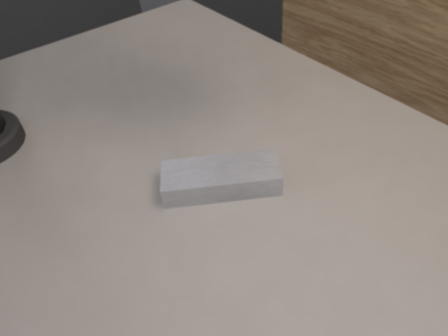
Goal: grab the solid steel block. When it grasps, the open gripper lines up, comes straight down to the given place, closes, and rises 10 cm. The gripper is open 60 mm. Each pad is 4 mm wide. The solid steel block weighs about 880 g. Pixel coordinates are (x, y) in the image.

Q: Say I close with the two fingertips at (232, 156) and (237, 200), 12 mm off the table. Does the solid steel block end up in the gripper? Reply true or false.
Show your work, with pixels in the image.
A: Way in: clear.
The fingers overlap it by 11 mm from their tips.
Width at the pads: 42 mm
Once gripped, the pads press on it head-on.
Weight: about 880 g
Center of mass: (221, 177), 13 mm horizontally from the middle of where it's gripped
The pads can hold that.
Answer: true
